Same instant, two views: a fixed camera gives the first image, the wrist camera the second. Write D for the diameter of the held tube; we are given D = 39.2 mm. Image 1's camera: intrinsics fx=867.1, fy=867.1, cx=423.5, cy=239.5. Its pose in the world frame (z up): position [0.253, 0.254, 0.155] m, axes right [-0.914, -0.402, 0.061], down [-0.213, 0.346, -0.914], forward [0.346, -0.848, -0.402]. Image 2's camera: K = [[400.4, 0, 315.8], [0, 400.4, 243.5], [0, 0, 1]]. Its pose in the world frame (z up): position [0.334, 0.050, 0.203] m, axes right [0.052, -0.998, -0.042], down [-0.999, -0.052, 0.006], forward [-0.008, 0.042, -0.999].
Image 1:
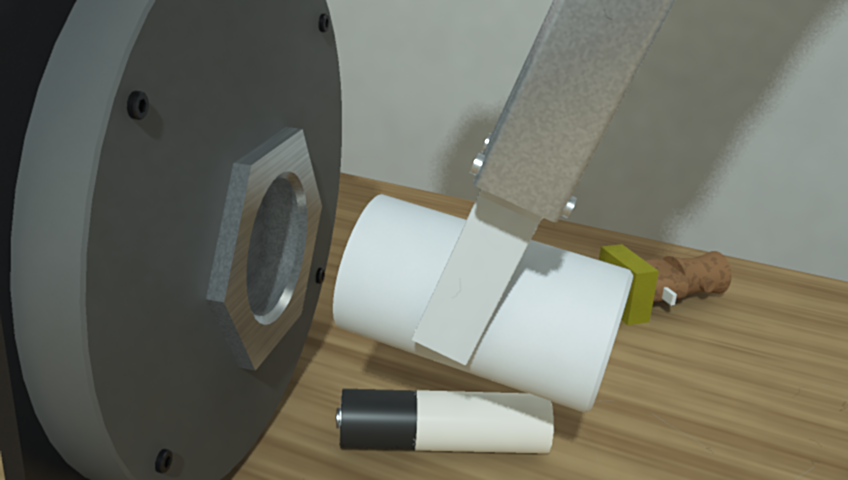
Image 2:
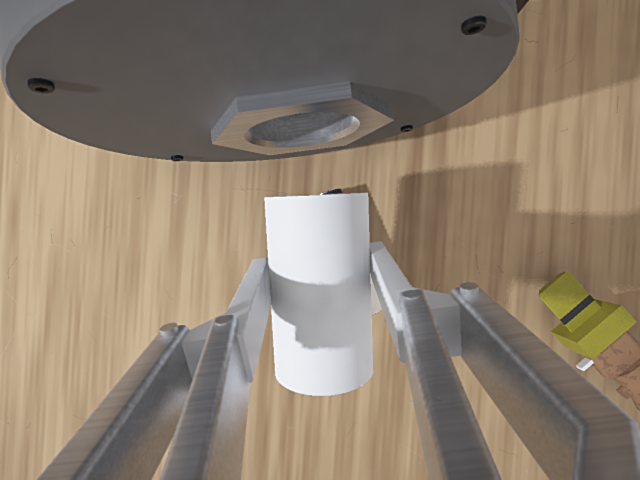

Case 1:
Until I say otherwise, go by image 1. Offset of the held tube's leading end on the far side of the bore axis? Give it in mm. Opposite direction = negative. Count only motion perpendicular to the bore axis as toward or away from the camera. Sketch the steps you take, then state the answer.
Image 1: tip at (363,261), bore at (279,248)
Image 2: tip at (316,195), bore at (302,132)
Let g be the gap along the axis, d the offset away from image 1's camera, and s the offset downward in image 1
s ≈ -0.1 mm
In image 1 it looks 23.4 mm out along the axis: 0.94 g + 0.35 d = 23.4
In image 2 it looks 2.5 mm across the axis (right is positive): 0.92 d - 0.4 s = 2.5
Solving: g = 23.9 mm, d = 2.7 mm
Answer: 2.7
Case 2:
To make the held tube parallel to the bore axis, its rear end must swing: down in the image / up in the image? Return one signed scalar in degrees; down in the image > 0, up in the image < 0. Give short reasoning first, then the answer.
Tip at (363,261)
50 mm back along its center line: (534,317)
If it were straight, that would be at (540,290)
The difference has a component of 27.1 px down in the image
At about 3.74 px/mm, that's 27.1 / 3.74 = 7.2 mm
Its rear end leans asin(7.2 / 50) = 8° that way, so its tip points up in the image
Answer: -8
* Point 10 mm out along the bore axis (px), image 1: (312,253)
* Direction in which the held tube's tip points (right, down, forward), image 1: [-0.93, -0.29, 0.21]
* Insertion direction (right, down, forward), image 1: [-0.97, -0.15, 0.20]
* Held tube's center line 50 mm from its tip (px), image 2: (322,321)
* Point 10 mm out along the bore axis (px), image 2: (305,158)
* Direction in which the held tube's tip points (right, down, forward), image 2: [-0.05, -0.99, -0.13]
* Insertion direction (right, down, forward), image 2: [-0.12, -0.99, 0.00]
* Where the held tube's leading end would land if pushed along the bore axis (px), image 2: (308,132)
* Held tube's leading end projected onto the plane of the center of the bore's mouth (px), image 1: (282,248)
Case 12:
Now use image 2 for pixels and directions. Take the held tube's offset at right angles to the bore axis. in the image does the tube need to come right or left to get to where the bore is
left
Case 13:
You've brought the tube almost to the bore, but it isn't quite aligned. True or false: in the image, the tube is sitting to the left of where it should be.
False
